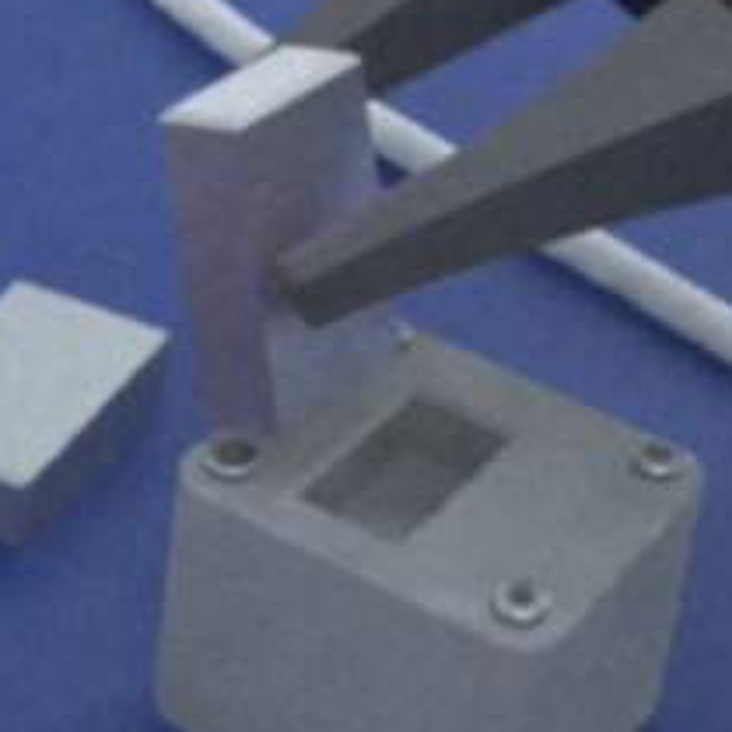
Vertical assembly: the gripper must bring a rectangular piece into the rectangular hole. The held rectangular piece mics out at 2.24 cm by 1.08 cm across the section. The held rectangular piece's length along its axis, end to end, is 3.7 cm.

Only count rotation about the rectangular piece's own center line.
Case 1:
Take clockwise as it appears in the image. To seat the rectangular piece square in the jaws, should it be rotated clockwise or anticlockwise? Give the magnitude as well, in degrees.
clockwise, 22 degrees
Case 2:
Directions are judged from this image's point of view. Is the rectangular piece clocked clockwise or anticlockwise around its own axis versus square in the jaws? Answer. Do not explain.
anticlockwise
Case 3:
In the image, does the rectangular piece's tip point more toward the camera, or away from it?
away
